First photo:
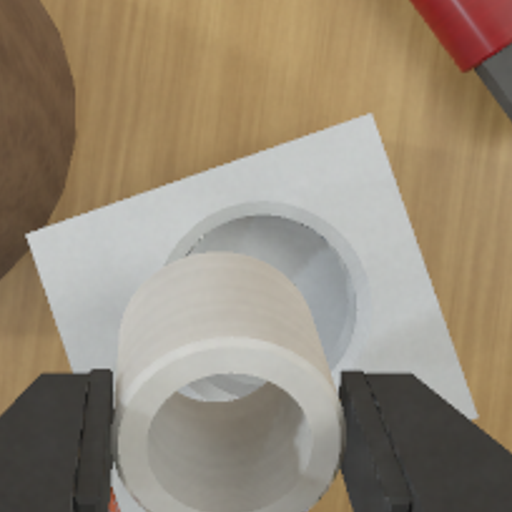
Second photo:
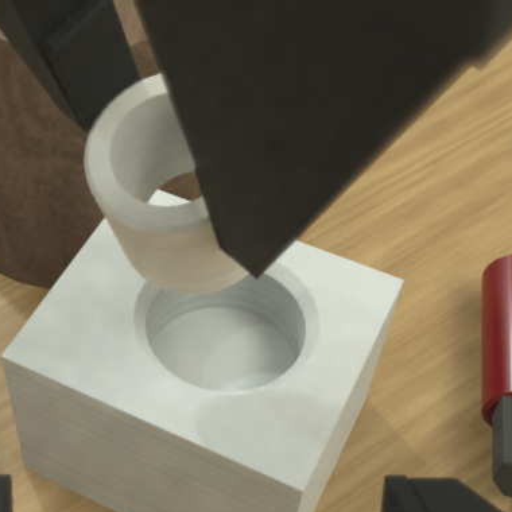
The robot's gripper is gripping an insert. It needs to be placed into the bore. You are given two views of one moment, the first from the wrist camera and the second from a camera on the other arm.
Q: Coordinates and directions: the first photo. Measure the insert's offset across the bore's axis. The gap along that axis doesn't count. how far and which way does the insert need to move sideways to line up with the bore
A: 6 mm right
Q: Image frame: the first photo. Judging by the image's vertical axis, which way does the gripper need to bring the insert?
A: Up
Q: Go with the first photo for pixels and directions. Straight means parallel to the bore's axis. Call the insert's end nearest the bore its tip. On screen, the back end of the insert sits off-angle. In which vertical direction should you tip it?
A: Up
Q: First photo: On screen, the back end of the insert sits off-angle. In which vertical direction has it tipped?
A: Down
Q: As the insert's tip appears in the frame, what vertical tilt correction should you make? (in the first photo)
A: Tip tilted down
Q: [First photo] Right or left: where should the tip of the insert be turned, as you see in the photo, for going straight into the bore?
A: right
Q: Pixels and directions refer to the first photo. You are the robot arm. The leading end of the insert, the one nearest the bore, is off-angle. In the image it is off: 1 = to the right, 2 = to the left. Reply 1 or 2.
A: 2
